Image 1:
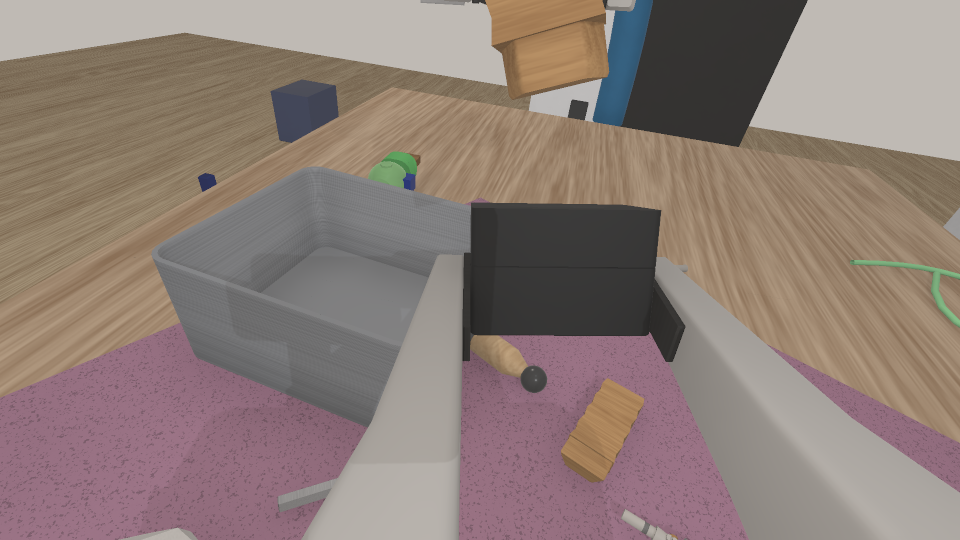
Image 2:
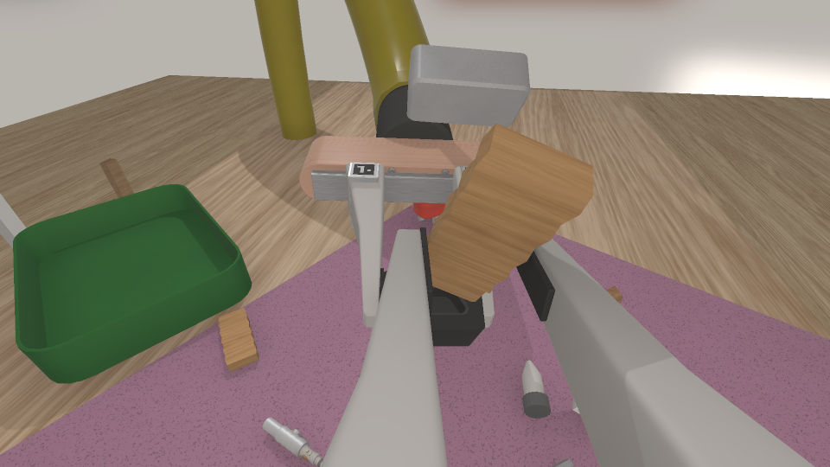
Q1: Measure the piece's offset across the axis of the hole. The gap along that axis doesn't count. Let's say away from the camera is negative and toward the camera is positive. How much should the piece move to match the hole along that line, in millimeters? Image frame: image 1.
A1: +2.5 mm
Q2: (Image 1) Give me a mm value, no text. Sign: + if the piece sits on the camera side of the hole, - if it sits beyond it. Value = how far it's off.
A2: -2.5
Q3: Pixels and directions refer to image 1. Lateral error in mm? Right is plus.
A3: -1.4 mm
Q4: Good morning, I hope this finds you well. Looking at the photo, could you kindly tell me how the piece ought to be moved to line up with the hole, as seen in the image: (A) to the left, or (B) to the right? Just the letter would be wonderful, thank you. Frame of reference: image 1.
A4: B
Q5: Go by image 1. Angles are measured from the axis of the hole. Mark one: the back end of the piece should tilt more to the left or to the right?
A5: right
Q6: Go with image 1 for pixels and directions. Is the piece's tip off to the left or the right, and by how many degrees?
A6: The right, 11°
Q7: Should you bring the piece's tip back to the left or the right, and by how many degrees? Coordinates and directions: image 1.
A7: The left, 11°
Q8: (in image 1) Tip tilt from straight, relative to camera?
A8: 5° away from the camera.
